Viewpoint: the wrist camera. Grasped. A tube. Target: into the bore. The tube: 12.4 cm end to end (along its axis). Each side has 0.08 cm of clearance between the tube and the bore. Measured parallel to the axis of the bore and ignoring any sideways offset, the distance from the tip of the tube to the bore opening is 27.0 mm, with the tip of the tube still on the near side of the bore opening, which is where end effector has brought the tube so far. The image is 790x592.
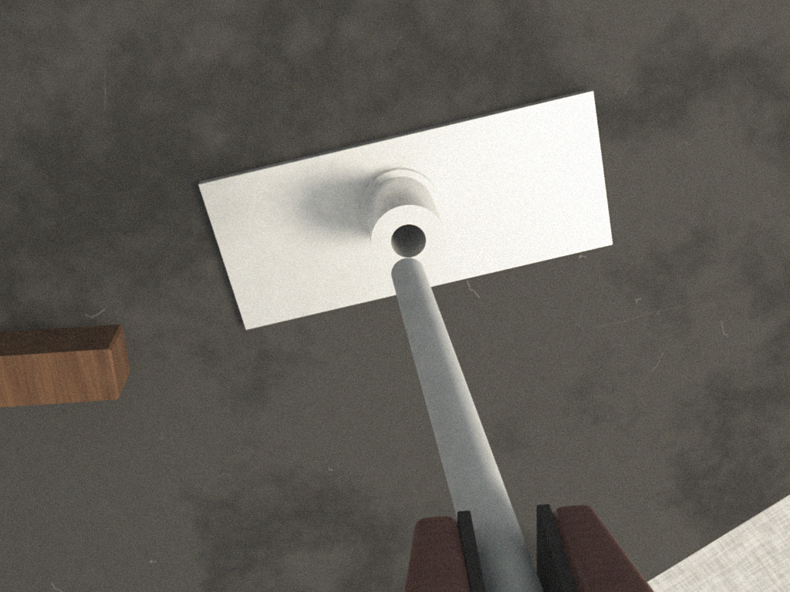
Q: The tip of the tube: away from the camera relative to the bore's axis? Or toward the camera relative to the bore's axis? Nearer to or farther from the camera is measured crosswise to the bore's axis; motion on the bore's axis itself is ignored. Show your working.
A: Tip at (407, 273), bore at (408, 241)
Gap along the axis ≈ 27.0 mm
Pushed straight in, it lands at (399, 236)
Its miss has a component of 7.0 px toward the camera
Scale that way ≈ 3.45 px/mm
Offset = 7.0 / 3.45 = 2.0 mm
Answer: toward
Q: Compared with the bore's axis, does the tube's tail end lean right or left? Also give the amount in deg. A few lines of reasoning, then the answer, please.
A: Tip at (407, 273)
50 mm back along its center line: (439, 371)
If it were straight, that would be at (430, 371)
The difference has a component of 8.8 px right
At about 5.24 px/mm, that's 8.8 / 5.24 = 1.7 mm
Its tail end leans asin(1.7 / 50) = 2° that way, so its tip points left
Answer: 2° right
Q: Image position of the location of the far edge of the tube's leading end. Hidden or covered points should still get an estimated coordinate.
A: (411, 288)
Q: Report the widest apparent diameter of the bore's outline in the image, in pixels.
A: 35
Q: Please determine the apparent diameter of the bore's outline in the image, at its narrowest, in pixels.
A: 33
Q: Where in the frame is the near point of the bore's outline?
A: (404, 224)
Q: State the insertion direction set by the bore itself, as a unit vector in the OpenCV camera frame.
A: [-0.07, -0.40, 0.91]
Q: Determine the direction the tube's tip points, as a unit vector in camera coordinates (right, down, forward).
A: [-0.11, -0.40, 0.91]
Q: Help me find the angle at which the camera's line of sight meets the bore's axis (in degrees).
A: 21
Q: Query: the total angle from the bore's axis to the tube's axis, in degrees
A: 2
